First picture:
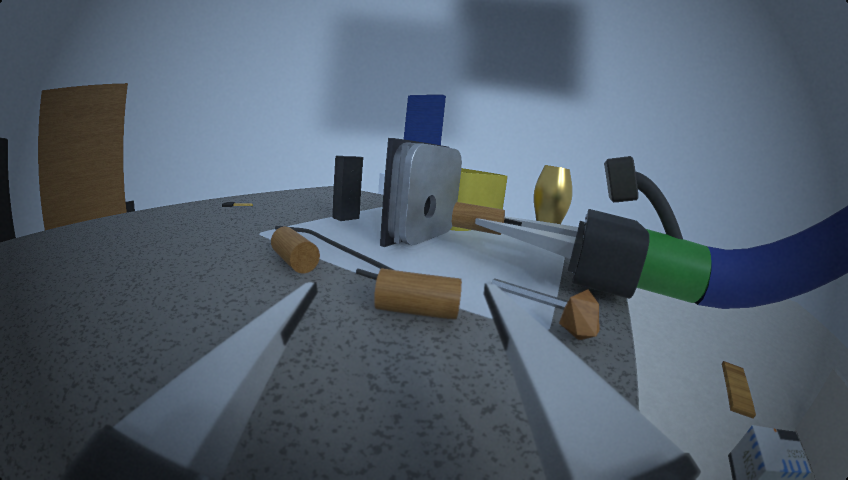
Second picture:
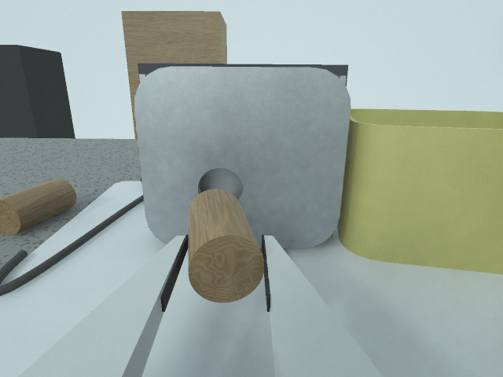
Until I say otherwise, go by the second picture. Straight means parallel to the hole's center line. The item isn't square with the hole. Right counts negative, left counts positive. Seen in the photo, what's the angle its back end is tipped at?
-10°
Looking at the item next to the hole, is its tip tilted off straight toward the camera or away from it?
Its tip is tilted off away from the camera.
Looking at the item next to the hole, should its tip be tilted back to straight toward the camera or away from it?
Its tip should be tilted back toward the camera.
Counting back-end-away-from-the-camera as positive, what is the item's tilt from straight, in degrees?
-3 degrees
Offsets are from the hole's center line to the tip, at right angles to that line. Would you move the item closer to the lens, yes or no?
Yes
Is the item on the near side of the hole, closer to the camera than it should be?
No
